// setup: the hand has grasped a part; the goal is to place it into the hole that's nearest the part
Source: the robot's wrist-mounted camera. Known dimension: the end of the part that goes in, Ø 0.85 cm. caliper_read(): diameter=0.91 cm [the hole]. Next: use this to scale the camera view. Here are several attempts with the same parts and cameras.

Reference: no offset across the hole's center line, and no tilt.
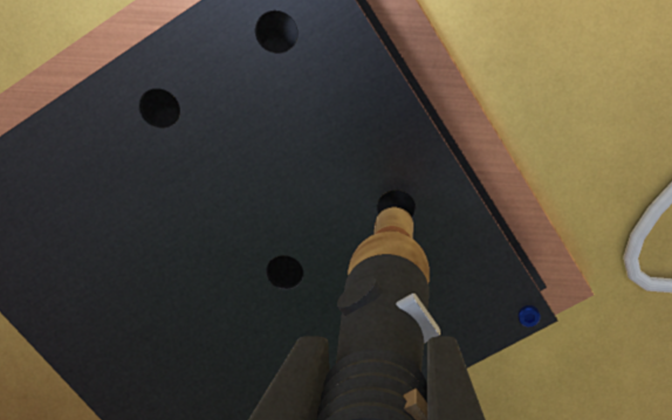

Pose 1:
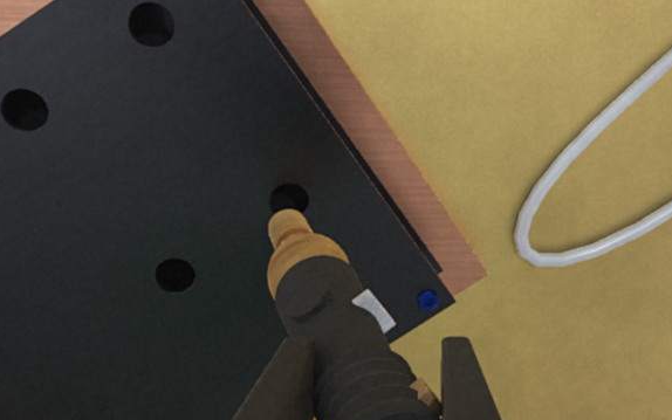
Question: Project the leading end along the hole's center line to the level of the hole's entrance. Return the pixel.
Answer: (287, 206)

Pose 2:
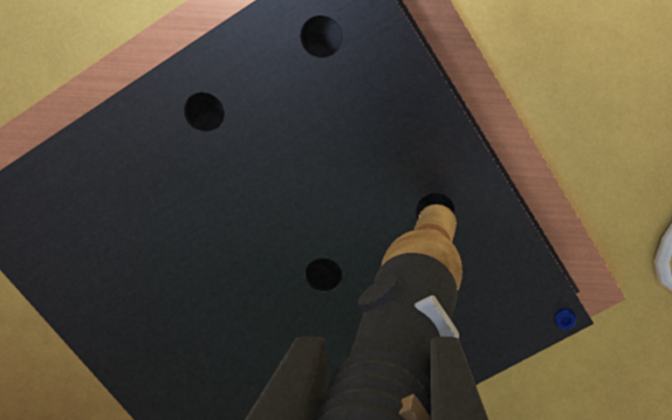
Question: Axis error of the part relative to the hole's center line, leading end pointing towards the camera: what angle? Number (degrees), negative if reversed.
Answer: +2
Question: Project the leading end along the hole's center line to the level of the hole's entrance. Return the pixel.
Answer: (437, 202)

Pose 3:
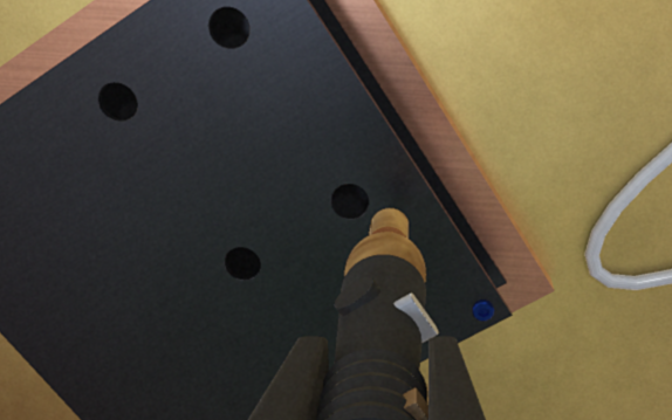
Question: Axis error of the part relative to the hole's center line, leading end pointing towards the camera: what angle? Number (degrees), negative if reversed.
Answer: -1
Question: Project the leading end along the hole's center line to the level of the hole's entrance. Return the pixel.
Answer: (393, 204)

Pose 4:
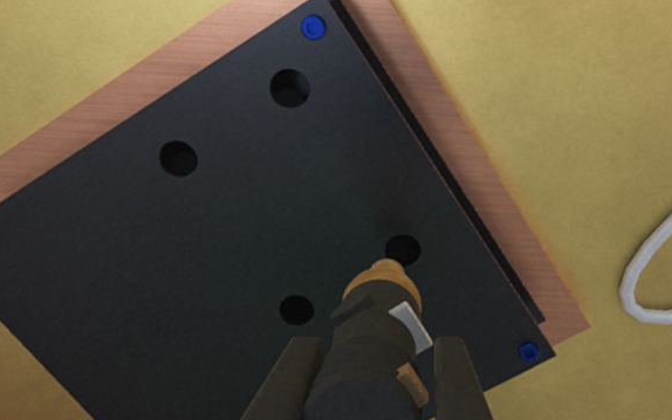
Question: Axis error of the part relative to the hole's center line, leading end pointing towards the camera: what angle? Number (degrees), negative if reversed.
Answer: -13
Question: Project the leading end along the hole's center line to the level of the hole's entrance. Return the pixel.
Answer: (390, 247)

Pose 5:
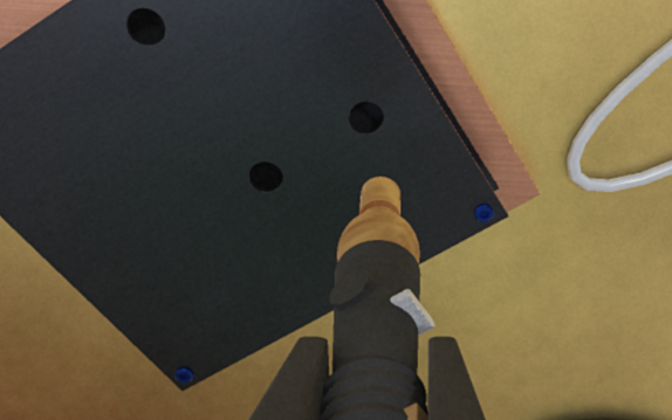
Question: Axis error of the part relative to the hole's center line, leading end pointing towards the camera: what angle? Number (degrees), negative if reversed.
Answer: +1
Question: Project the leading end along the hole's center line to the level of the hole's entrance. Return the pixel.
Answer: (379, 128)

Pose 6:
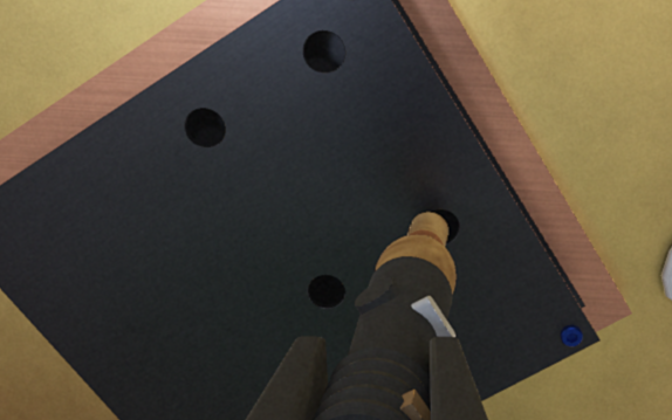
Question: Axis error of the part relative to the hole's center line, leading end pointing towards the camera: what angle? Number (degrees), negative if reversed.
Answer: 0
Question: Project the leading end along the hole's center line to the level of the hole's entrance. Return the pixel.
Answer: (429, 216)

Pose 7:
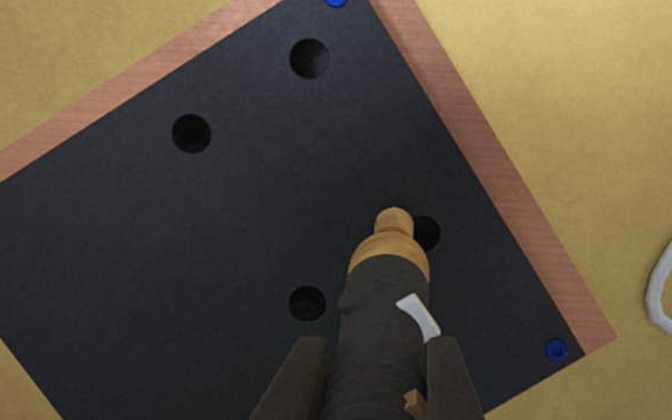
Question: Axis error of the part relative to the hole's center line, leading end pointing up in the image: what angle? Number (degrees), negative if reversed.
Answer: +10
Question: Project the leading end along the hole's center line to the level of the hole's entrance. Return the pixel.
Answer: (395, 215)
